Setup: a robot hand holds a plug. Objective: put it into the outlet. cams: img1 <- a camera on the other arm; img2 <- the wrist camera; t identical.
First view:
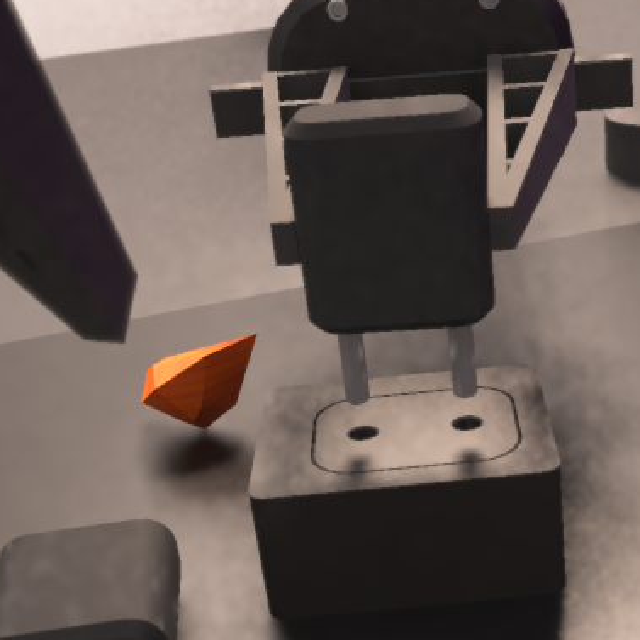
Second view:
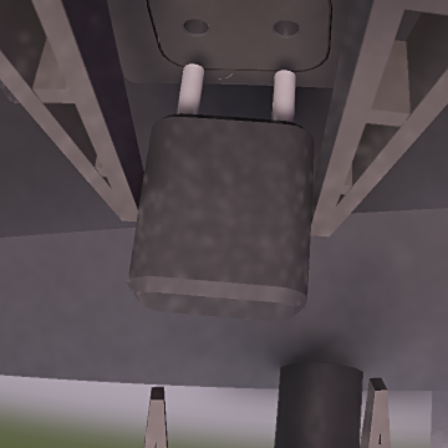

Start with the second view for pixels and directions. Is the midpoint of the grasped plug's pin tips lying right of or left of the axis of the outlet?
right
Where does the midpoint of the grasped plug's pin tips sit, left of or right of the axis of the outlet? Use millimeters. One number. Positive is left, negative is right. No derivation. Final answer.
-1
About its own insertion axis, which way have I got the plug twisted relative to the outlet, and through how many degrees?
Clockwise, through 4 degrees.
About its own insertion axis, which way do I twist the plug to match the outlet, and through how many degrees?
Counterclockwise, through 4 degrees.
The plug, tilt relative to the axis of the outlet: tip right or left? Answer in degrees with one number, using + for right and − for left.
0
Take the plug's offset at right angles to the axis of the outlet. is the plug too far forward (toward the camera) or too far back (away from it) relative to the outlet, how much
too far back, 4 mm
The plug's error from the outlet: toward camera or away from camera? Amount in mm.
Away from camera, 4 mm.
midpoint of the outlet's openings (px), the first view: (415, 427)
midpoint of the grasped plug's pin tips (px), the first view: (411, 397)
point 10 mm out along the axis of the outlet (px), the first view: (409, 378)
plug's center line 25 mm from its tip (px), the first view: (397, 262)
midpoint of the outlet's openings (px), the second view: (240, 28)
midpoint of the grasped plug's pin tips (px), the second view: (239, 71)
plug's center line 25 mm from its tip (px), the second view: (229, 176)
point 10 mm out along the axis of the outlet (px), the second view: (237, 65)
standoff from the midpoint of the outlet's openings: 8 mm
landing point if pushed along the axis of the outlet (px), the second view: (242, 41)
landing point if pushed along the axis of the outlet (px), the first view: (416, 438)
